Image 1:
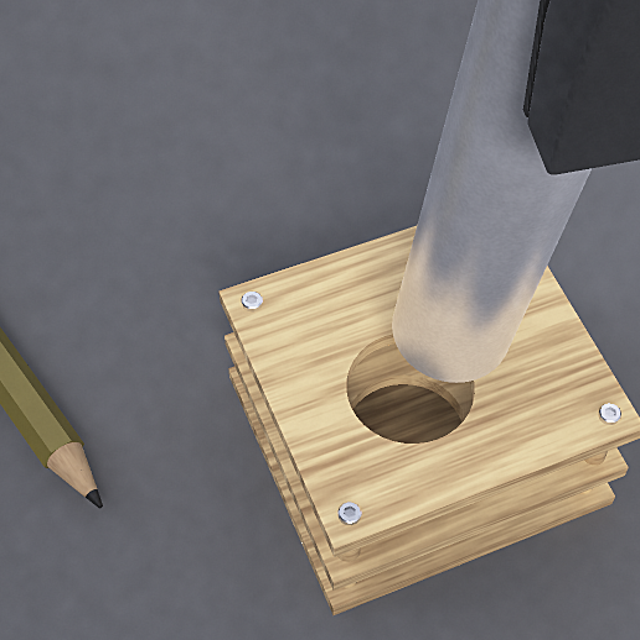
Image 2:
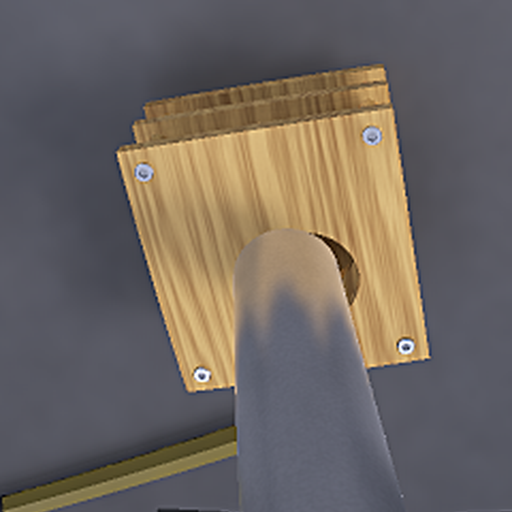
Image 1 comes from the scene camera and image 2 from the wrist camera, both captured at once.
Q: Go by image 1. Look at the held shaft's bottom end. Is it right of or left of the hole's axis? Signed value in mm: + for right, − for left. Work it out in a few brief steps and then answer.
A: Tip at (450, 332), hole at (410, 386)
Gap along the axis ≈ 11.5 mm
Pushed straight in, it lands at (445, 362)
Its miss has a component of 31.3 px right
Scale that way ≈ 4.85 px/mm
Offset = 31.3 / 4.85 = 6.5 mm
So: 6.5
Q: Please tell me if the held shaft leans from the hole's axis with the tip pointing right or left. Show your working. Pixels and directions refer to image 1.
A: Tip at (450, 332)
50 mm back along its center line: (499, 196)
If it were straight, that would be at (474, 174)
The difference has a component of 27.4 px right
At about 6.0 px/mm, that's 27.4 / 6.0 = 4.6 mm
Its rear end leans asin(4.6 / 50) = 5° that way, so its tip points left
So: Left
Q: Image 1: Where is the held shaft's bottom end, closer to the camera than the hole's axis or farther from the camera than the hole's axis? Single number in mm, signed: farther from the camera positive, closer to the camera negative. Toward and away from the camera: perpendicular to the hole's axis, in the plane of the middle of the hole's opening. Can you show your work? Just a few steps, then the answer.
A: Image 1: tip at (450, 332), hole at (410, 386)
Image 2: tip at (285, 273), hole at (305, 281)
Let g be the gap along the axis, d the offset away from image 1's camera, and s the offset to the right in image 1
s ≈ 6.5 mm
In image 1 it looks 11.6 mm out along the axis: 0.5 g + 0.87 d - 0.02 s = 11.6
In image 2 it looks -1.5 mm out along the axis: 0.5 g - 0.28 d - 0.82 s = -1.5
Solving: g = 11.5 mm, d = 6.9 mm
So: 6.9
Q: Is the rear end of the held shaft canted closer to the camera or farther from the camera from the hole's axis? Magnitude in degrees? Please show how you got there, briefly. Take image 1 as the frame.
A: If it were straight, the held shaft would be seen about 33° from end-on
It's seen about 29° from end-on
Its rear end leans 33 - 29 = 4° closer to the camera, so its tip points farther from the camera
So: 4° closer
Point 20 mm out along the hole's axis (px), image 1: (416, 335)
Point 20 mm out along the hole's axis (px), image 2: (303, 325)
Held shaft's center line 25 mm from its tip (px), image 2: (293, 327)
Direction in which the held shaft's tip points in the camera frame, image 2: [-0.18, -0.33, 0.93]
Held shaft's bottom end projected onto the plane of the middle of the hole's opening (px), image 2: (287, 249)
